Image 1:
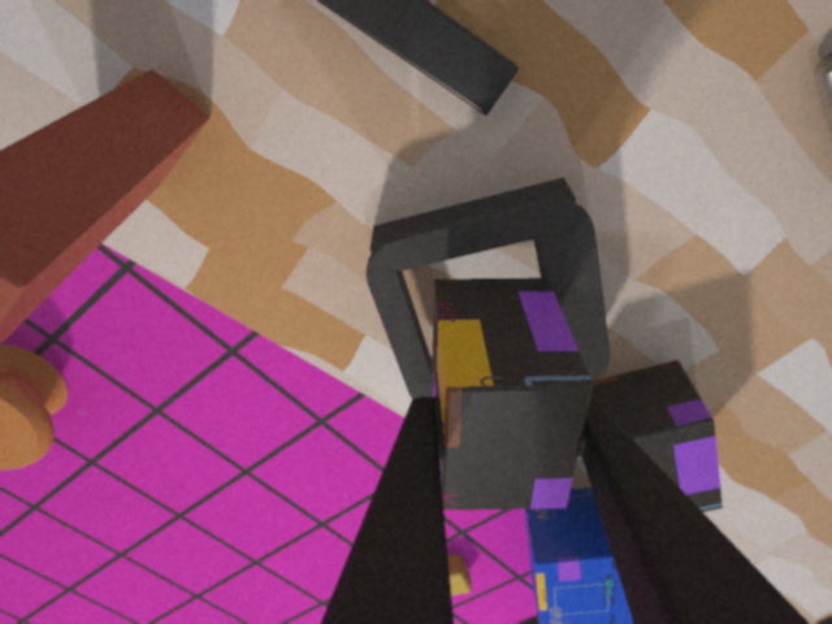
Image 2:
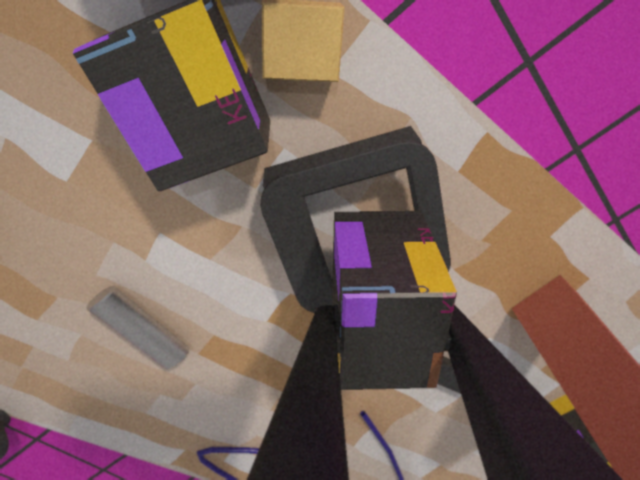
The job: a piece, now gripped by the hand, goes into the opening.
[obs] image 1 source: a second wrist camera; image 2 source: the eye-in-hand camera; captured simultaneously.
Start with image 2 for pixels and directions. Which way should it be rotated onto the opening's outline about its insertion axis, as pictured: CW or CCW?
CCW
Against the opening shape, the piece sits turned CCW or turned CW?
CW
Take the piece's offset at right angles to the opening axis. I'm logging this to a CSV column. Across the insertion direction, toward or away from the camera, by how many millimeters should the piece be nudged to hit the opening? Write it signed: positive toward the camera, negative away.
2.3
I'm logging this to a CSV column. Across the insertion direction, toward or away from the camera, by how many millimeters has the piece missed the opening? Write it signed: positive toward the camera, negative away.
-2.3
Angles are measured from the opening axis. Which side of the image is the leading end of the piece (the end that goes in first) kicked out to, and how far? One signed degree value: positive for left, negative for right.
-2°
